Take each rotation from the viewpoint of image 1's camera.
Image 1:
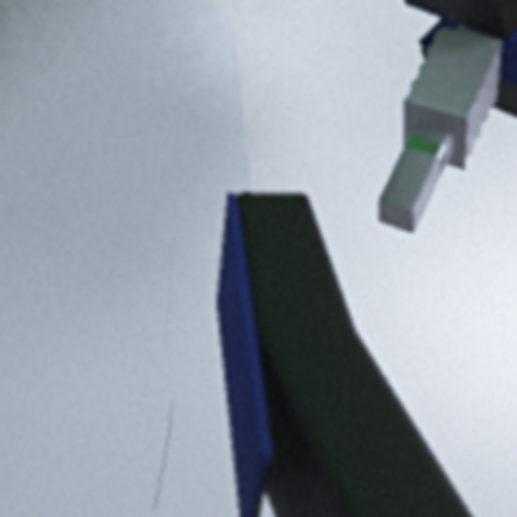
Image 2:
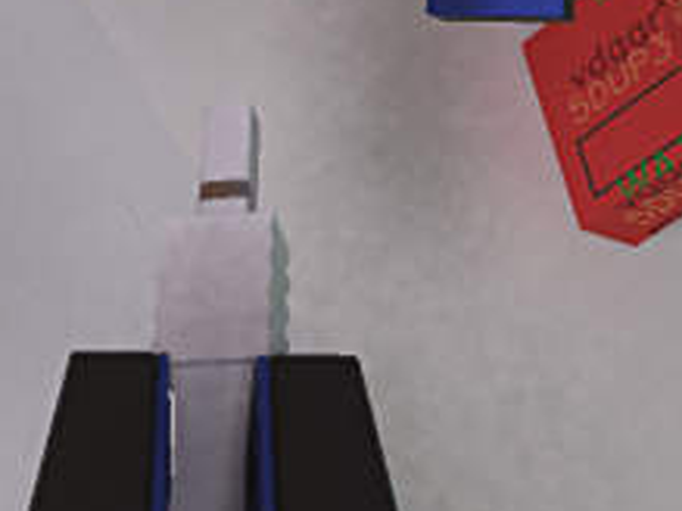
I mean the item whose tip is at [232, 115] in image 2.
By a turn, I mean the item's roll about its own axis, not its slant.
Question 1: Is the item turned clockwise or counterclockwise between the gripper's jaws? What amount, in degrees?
Clockwise, 14°
